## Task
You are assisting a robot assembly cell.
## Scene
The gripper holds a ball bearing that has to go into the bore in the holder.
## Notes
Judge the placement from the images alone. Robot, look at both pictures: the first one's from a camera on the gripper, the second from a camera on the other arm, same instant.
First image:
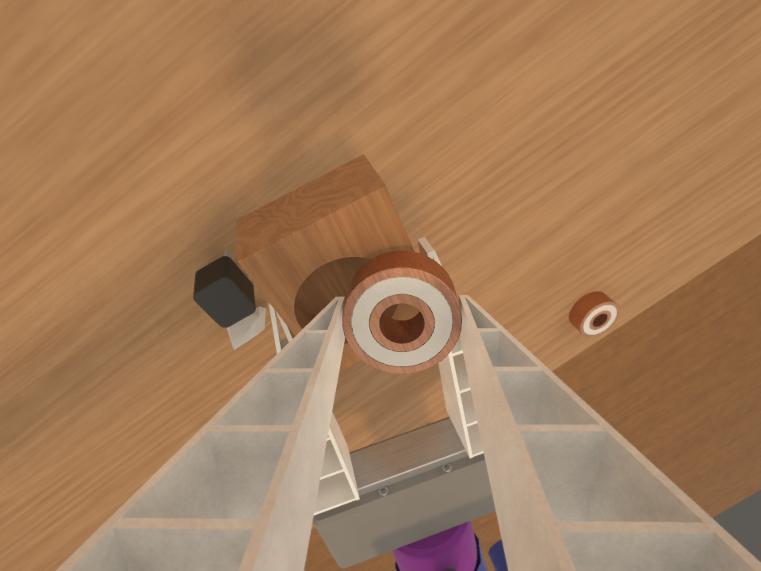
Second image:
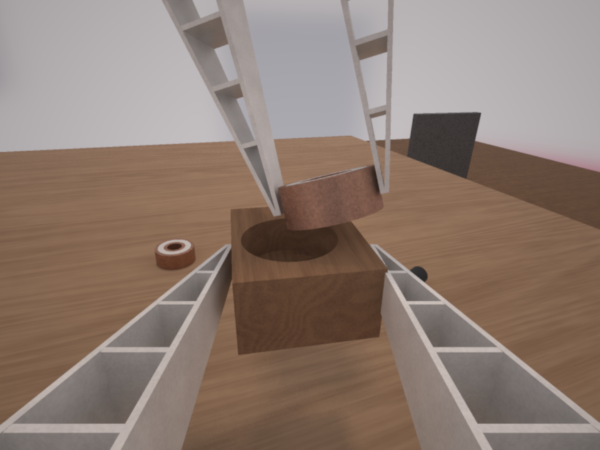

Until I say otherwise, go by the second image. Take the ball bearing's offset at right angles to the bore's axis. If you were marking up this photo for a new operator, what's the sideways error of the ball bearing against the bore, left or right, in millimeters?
Right, 17.6 mm

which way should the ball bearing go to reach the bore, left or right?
left

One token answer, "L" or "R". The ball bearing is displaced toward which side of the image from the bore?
R

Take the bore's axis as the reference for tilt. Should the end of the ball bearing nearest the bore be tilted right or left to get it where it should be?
left

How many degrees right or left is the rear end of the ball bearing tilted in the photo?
15° left.

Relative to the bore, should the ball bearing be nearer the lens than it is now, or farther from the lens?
Nearer

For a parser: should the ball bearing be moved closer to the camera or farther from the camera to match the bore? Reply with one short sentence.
It should be moved closer to the camera.

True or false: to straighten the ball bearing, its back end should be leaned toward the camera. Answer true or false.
true

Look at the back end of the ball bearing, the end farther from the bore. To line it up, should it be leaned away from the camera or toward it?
Toward it
